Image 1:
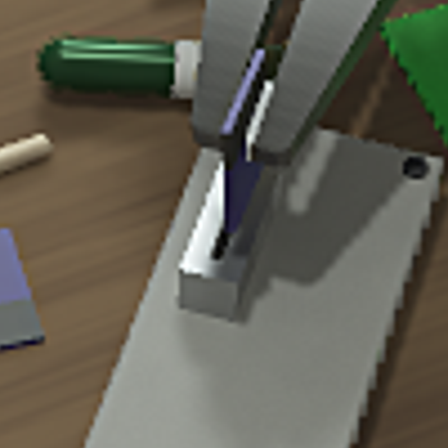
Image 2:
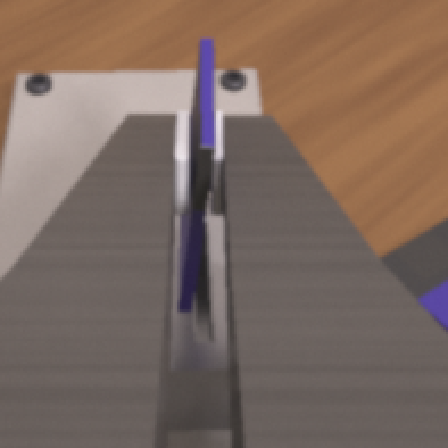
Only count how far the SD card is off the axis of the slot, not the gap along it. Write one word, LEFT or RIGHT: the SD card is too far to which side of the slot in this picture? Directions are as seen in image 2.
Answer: LEFT

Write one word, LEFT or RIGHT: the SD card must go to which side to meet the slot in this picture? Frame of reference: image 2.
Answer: RIGHT

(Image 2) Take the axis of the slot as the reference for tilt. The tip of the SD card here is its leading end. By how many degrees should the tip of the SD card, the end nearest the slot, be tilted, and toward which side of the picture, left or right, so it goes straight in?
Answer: 6° to the right

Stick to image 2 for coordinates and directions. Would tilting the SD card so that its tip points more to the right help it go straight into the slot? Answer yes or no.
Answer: yes

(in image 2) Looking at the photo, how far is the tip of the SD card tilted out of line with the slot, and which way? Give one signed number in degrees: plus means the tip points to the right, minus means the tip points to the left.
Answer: -6°

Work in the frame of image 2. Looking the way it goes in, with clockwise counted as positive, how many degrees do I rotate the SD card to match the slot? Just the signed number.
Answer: -2

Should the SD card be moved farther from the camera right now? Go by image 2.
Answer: Yes

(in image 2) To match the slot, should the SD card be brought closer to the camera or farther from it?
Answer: Farther

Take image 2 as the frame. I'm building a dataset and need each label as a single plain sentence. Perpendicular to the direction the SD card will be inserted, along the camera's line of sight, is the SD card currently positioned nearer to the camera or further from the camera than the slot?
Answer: It is positioned nearer to the camera.
